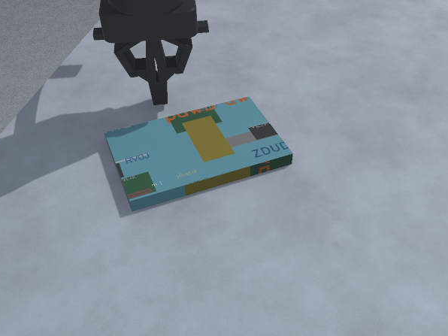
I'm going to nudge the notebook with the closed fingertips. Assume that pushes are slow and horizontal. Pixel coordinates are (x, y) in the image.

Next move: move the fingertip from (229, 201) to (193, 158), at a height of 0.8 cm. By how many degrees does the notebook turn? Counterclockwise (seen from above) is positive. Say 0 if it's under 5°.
-14
